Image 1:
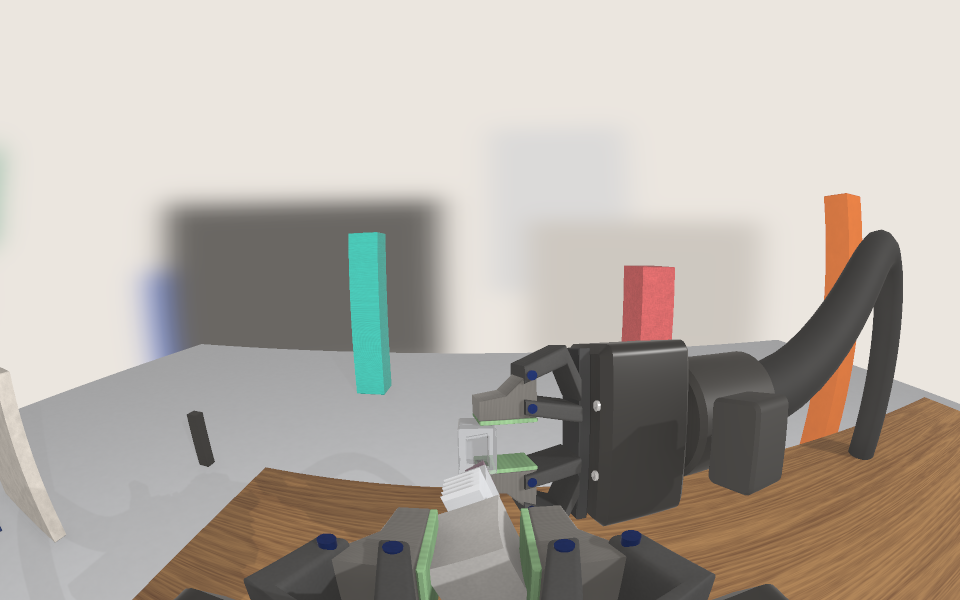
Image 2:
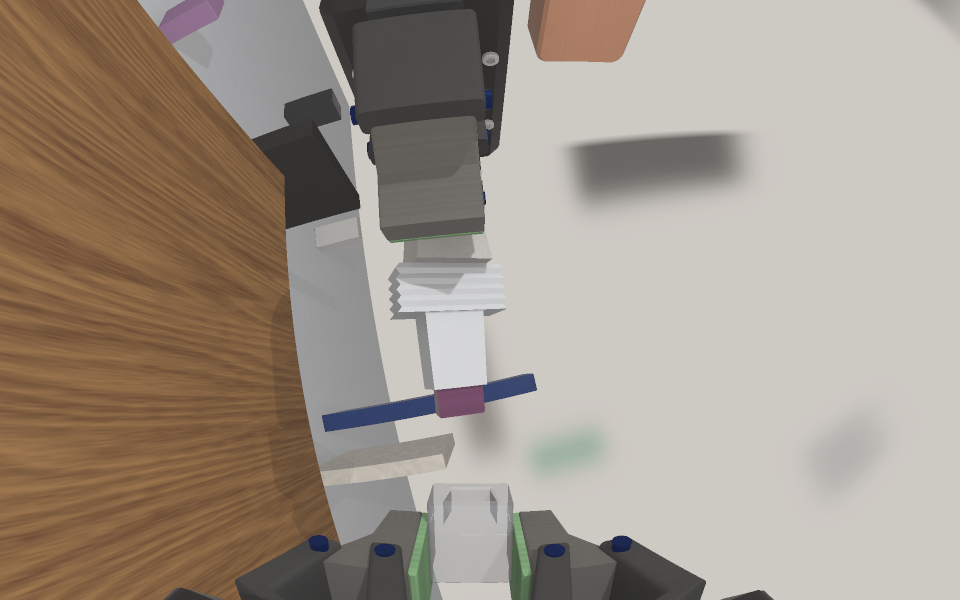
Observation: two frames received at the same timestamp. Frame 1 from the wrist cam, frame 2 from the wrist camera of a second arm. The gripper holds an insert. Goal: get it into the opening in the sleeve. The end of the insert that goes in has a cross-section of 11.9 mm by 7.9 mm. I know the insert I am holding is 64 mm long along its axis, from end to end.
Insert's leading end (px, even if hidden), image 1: (479, 476)
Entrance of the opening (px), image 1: (477, 452)
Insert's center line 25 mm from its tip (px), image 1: (479, 509)
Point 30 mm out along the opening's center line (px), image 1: (480, 475)
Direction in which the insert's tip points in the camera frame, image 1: [0.01, 0.02, 1.00]
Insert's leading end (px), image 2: (457, 414)
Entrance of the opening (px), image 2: (470, 493)
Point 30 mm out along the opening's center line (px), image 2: (469, 383)
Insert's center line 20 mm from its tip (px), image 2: (450, 337)
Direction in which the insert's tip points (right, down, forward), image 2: [0.10, 0.98, -0.19]
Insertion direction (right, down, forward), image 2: [0.00, 0.99, -0.15]
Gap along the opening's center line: 22 mm
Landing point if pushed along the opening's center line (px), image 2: (458, 493)
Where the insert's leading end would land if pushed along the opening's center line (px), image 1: (477, 458)

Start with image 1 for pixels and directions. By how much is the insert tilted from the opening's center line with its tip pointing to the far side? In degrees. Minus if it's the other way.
-5.2

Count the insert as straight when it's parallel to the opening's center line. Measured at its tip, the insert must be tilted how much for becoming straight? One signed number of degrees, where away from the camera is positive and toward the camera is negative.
+5.2°

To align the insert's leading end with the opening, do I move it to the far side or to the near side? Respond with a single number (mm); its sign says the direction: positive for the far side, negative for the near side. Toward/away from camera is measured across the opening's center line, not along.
-3

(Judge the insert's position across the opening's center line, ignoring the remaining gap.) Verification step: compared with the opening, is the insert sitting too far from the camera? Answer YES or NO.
YES

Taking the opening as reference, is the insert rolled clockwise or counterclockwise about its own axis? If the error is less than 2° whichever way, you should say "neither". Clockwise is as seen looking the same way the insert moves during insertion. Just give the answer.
Counterclockwise

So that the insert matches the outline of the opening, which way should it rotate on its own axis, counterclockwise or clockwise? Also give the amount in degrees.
Clockwise, 21.7°

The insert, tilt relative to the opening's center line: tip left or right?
Right

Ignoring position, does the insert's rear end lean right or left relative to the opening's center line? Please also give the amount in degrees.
Left, 2.8°

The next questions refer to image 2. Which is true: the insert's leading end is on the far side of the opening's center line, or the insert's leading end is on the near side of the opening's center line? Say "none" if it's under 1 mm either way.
none

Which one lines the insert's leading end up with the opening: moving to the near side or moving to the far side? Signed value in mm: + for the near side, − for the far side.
0
